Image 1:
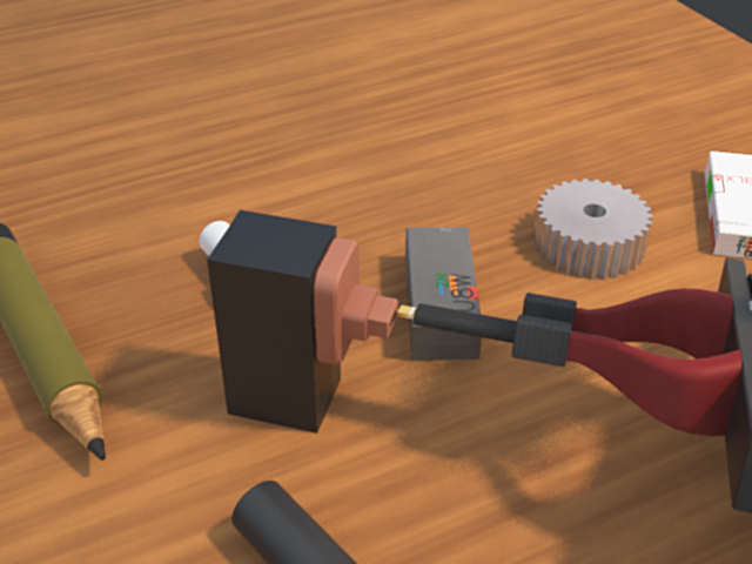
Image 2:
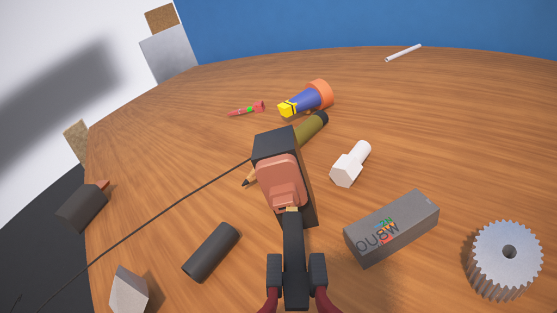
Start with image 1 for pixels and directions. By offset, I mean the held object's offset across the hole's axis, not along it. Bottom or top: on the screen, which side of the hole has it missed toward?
top

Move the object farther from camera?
No
